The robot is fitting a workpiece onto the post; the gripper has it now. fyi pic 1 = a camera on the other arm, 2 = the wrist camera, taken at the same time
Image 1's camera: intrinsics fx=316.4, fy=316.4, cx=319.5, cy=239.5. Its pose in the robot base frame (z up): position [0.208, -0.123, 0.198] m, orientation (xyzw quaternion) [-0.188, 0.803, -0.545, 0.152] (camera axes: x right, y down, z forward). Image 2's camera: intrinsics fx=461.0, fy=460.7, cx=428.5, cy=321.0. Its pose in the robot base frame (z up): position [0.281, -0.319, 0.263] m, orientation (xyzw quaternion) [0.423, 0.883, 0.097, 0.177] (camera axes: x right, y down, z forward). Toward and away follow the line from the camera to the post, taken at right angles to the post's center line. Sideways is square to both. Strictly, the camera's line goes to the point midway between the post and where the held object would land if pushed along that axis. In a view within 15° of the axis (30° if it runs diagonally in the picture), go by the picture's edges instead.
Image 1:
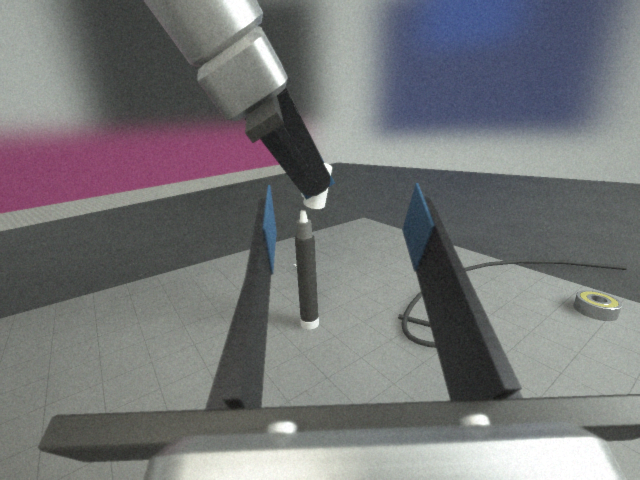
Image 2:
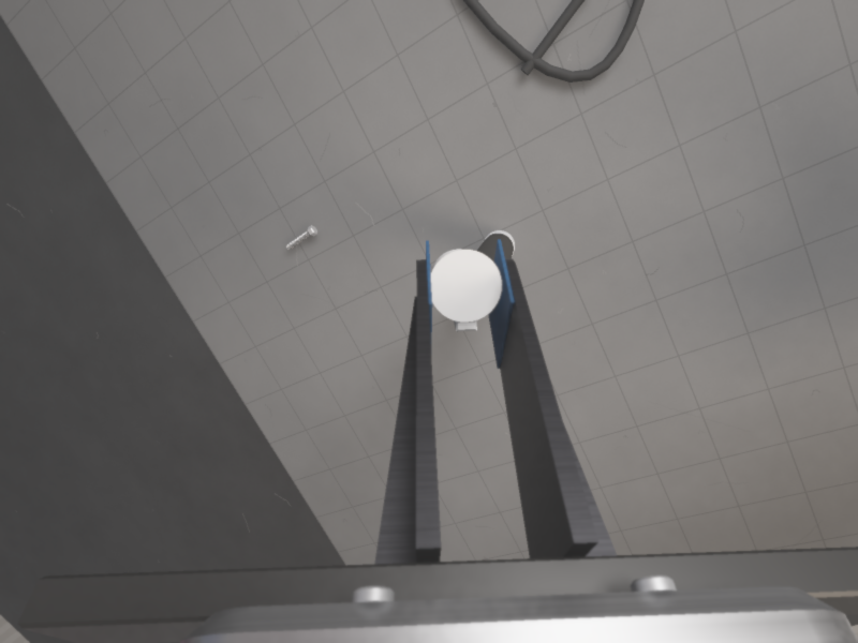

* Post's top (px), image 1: (303, 211)
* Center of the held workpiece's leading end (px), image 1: (314, 204)
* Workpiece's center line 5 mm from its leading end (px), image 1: (315, 198)
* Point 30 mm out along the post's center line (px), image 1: (300, 168)
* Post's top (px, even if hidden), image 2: (468, 303)
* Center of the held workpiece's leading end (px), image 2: (458, 277)
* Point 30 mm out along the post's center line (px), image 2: (449, 341)
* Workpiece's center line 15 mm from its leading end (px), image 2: (461, 281)
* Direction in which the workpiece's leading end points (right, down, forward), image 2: [0.01, -0.16, 0.99]
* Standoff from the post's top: 3.7 mm
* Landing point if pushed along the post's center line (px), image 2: (460, 274)
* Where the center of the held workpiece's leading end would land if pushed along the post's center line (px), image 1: (314, 209)
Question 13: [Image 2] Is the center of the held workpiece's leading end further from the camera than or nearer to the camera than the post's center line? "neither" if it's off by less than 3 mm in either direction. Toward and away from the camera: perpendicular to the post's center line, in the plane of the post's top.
Nearer
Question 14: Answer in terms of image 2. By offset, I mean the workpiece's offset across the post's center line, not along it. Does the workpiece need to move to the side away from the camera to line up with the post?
Yes
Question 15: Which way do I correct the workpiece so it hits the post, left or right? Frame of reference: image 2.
right
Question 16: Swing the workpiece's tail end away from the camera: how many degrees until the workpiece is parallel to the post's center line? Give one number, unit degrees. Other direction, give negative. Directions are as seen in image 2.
15
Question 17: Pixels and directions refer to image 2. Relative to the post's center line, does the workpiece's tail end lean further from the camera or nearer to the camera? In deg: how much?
15° nearer
